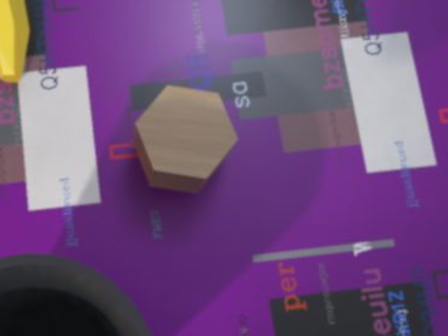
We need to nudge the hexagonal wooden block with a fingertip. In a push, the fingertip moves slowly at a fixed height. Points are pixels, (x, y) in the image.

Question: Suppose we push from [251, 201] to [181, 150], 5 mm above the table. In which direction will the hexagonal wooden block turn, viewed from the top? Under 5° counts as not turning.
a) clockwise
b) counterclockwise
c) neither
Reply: c
